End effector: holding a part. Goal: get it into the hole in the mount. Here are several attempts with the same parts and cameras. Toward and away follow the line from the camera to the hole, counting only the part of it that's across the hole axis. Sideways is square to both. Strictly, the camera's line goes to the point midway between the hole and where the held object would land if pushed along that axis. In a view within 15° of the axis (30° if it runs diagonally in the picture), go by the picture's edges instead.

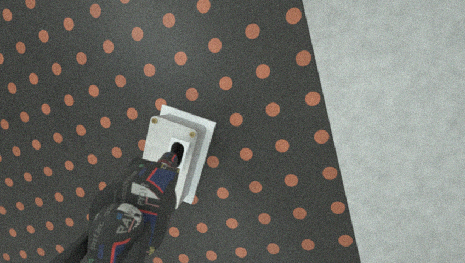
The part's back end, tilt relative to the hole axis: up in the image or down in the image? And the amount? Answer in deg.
down, 12°

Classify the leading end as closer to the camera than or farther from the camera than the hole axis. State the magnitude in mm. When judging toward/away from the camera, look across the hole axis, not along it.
closer, 3 mm

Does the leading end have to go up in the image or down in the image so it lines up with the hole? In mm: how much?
up, 4 mm

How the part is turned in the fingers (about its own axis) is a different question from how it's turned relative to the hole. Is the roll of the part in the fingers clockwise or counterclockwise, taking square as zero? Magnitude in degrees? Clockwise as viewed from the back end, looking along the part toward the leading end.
clockwise, 17°
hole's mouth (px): [176, 154]
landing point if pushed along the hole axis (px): [180, 156]
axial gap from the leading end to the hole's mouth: 26 mm

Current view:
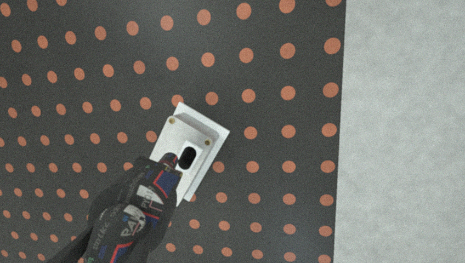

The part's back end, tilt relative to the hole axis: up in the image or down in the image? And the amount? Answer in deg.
down, 10°

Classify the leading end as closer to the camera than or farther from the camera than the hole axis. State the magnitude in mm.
farther, 3 mm

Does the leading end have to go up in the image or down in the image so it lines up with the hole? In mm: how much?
down, 7 mm

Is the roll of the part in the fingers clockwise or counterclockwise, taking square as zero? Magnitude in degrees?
clockwise, 25°
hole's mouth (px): [187, 158]
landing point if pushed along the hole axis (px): [181, 154]
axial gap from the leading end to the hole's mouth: 28 mm

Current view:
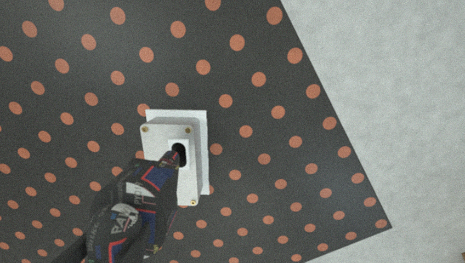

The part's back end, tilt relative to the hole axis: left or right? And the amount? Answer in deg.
0°

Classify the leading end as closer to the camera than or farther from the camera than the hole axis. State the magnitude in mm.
closer, 2 mm

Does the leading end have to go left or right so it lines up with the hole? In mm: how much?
right, 1 mm

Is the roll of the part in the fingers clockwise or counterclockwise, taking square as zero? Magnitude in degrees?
clockwise, 10°
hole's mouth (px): [179, 155]
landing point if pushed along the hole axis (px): [178, 153]
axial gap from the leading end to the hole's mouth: 21 mm

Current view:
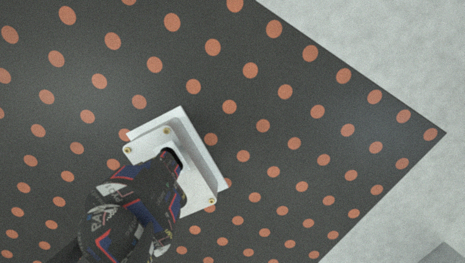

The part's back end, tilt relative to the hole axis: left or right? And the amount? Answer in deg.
0°

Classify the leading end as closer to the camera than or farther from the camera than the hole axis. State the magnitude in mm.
0 mm

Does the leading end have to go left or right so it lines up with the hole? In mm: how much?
0 mm

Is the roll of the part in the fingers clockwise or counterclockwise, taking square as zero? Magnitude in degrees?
counterclockwise, 26°
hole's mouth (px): [171, 160]
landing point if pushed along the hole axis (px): [171, 160]
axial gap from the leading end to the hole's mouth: 8 mm

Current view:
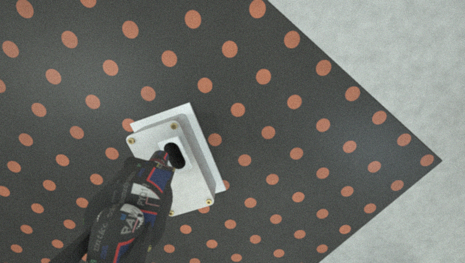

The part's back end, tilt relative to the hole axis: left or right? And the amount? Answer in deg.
right, 6°

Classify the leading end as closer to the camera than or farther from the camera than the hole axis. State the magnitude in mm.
farther, 11 mm

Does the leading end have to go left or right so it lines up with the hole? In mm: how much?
right, 8 mm

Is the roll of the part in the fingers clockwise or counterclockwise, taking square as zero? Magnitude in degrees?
clockwise, 20°
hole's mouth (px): [174, 156]
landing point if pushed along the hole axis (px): [162, 159]
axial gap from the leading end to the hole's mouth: 7 mm

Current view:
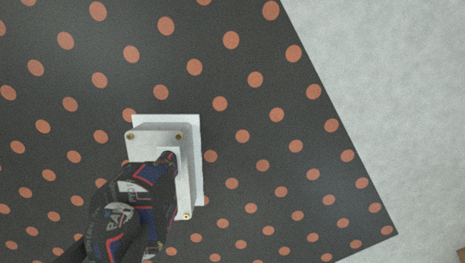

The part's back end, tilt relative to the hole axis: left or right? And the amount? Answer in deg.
0°

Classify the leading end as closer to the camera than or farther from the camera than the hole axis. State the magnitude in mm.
0 mm

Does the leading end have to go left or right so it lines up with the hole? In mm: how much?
0 mm

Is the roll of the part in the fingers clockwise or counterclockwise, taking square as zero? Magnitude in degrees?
0°
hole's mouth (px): [169, 164]
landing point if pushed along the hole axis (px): [169, 164]
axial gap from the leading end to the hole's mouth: 0 mm

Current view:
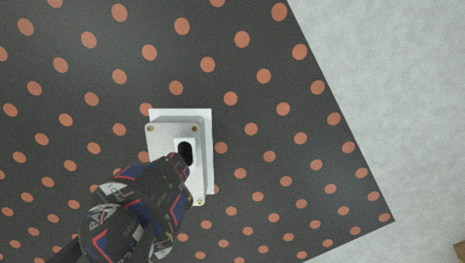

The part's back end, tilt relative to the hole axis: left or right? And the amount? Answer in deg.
left, 5°

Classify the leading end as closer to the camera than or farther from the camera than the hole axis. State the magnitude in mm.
farther, 2 mm

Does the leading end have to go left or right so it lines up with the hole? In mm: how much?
right, 1 mm

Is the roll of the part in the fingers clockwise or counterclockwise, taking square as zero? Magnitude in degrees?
counterclockwise, 29°
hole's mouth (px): [185, 154]
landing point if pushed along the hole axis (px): [183, 156]
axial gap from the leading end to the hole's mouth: 18 mm
